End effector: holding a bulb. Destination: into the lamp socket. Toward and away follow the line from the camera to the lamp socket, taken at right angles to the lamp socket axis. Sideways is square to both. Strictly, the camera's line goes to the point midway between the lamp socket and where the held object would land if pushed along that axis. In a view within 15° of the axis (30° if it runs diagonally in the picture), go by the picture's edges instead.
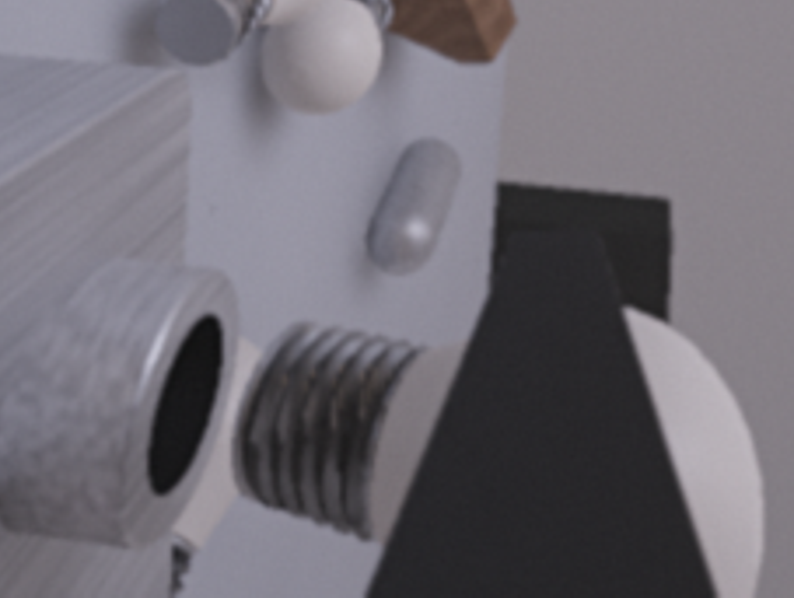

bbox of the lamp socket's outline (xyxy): [146, 313, 224, 497]
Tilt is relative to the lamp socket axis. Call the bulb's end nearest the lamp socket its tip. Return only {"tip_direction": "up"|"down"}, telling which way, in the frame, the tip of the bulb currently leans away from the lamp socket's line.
{"tip_direction": "up"}
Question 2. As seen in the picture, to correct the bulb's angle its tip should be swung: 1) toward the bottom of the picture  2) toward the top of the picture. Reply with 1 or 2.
1
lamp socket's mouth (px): (188, 400)
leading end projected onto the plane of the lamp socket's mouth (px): (157, 390)
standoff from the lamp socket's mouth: 11.6 mm
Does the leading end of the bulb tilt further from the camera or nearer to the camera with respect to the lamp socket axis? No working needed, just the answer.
further
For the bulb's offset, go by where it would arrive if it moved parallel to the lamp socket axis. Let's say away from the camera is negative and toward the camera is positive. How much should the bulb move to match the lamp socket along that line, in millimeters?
-8.0 mm
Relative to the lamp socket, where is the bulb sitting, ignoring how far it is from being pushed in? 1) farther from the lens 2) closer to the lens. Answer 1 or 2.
2
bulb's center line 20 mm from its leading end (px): (482, 462)
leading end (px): (280, 406)
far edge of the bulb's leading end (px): (318, 413)
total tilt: 16.5°
